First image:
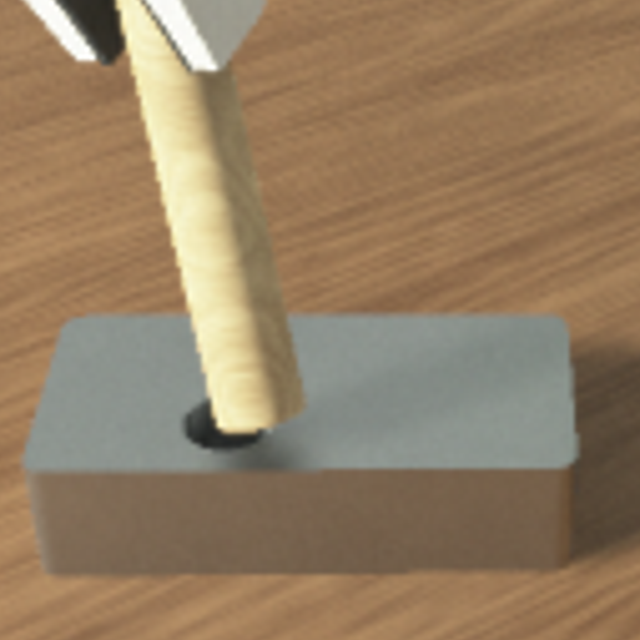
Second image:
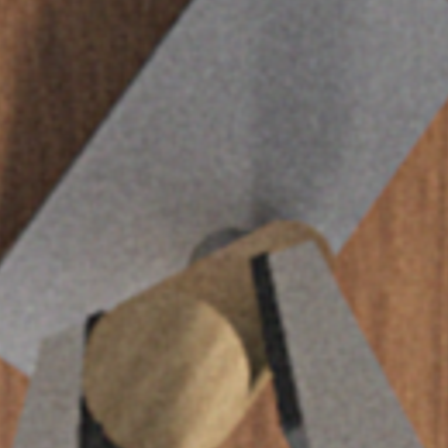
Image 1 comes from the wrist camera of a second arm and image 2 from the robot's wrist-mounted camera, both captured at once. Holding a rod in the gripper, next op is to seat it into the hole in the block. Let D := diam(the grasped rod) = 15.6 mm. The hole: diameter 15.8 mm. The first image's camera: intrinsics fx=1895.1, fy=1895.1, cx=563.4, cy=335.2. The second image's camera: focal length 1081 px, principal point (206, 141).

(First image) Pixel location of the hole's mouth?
(228, 422)
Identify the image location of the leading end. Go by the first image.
(261, 413)
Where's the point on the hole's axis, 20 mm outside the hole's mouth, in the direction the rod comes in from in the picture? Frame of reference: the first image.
(218, 330)
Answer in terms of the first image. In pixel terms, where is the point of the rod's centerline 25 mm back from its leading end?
(230, 276)
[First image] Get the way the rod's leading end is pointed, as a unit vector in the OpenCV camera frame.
[0.16, 0.93, 0.32]
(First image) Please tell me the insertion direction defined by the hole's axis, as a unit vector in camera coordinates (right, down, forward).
[-0.02, 0.81, 0.58]
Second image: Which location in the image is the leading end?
(289, 265)
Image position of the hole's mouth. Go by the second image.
(231, 273)
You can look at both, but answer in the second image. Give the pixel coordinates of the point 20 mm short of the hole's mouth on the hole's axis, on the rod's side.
(251, 293)
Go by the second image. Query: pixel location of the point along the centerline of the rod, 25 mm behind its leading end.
(266, 286)
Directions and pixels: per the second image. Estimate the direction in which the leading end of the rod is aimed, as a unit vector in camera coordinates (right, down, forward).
[0.21, 0.00, 0.98]
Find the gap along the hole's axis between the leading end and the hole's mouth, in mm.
6.6 mm
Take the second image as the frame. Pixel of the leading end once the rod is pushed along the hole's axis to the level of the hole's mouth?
(281, 260)
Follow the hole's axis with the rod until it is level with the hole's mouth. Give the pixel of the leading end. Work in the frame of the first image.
(264, 442)
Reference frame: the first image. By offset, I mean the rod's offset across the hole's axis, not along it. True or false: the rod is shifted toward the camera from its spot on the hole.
True
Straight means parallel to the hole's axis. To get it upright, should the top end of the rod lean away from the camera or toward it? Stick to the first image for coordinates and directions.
toward
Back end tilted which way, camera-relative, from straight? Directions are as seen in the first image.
Away from the camera.
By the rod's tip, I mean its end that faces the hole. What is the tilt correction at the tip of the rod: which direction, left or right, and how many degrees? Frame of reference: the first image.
Left, 7°
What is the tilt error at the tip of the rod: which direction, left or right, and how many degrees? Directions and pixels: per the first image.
Right, 7°
